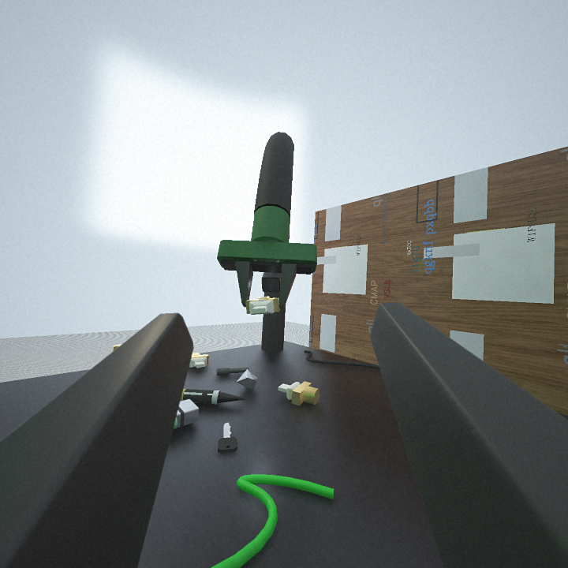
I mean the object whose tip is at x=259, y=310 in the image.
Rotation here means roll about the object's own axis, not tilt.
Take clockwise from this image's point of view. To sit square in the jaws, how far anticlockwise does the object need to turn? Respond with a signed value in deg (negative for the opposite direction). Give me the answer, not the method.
-7
